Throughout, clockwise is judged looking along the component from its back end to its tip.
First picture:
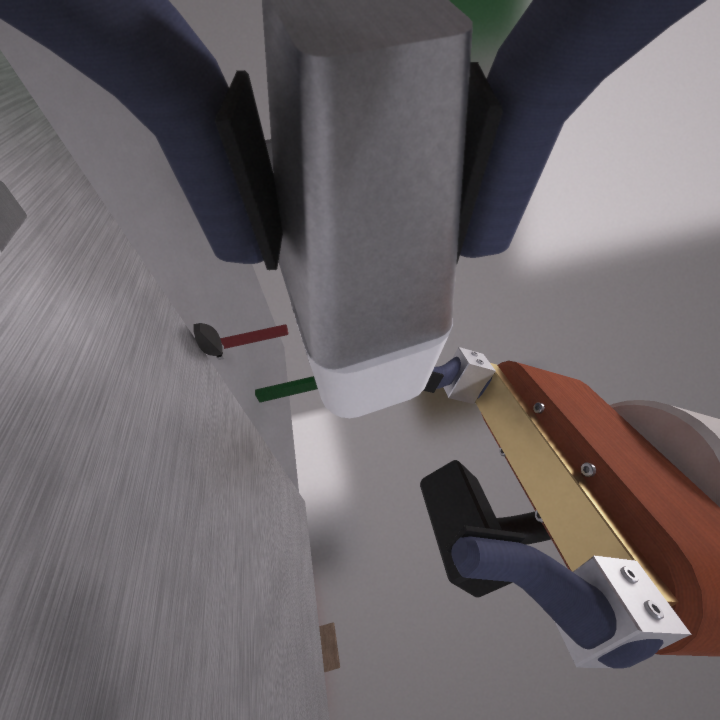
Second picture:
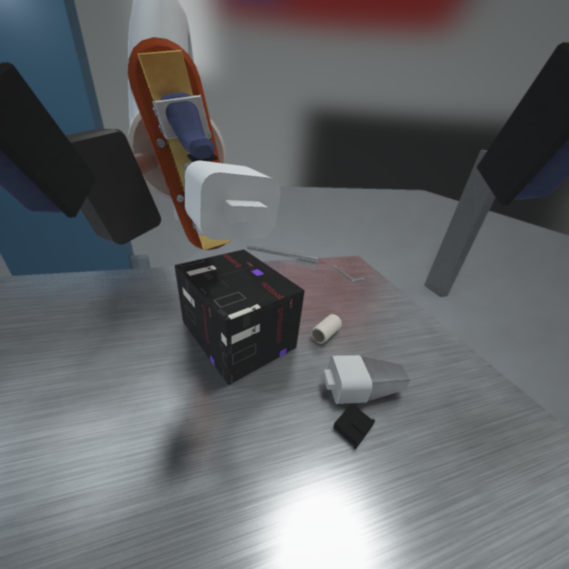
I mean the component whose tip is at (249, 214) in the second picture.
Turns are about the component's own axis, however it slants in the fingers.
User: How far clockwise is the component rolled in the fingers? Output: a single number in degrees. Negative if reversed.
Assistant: -18
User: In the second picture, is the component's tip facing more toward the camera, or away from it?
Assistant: Toward
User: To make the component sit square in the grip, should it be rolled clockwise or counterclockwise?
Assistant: Clockwise
